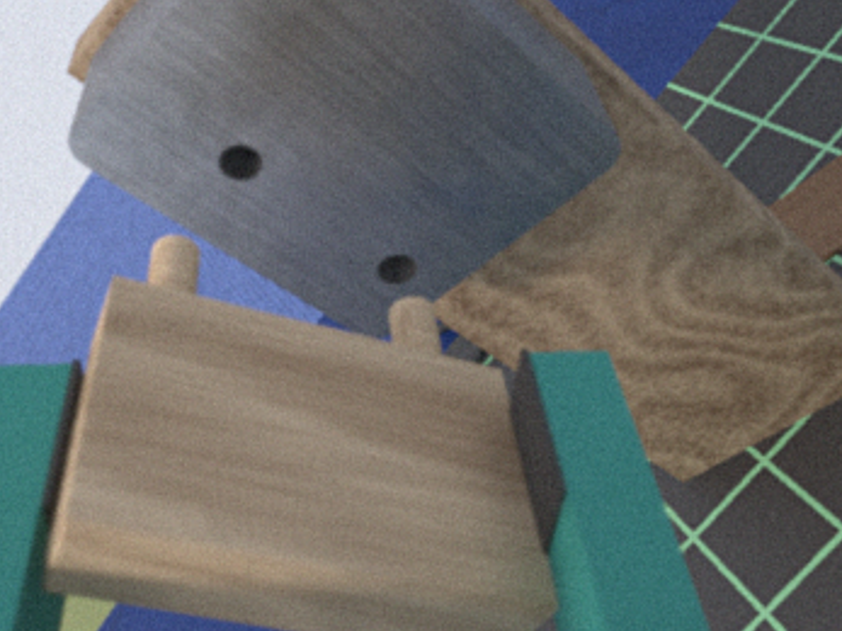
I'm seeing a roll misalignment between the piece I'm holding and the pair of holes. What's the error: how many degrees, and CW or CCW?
21° CCW
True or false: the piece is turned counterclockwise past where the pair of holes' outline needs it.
True
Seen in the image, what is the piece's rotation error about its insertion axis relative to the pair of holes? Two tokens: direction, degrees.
anticlockwise 21
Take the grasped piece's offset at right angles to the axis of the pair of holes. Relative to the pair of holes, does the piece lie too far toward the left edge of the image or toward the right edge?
It lies too far toward the left edge.
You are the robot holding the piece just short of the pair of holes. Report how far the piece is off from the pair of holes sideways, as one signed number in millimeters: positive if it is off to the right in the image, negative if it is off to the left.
-5 mm
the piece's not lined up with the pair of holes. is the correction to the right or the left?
to the right
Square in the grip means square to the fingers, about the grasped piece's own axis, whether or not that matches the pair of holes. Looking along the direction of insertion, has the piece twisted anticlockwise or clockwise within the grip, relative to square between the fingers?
clockwise
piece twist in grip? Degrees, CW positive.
+21°
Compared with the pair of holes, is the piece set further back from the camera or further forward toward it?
Further forward
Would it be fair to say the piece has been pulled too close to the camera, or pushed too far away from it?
pulled
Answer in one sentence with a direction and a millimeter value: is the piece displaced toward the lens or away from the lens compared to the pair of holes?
It is displaced 9 mm toward the lens.
